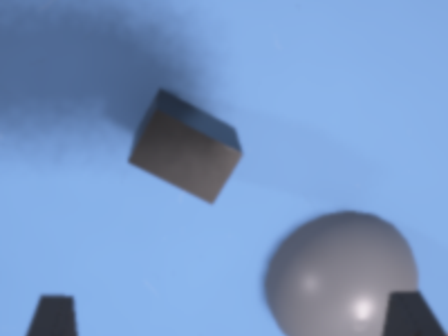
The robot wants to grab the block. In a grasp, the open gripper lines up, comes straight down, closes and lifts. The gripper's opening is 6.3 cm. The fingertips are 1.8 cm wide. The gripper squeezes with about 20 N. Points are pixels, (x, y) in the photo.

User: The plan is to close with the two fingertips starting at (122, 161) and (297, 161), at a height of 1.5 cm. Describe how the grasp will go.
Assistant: It's held firmly, and lifts cleanly.
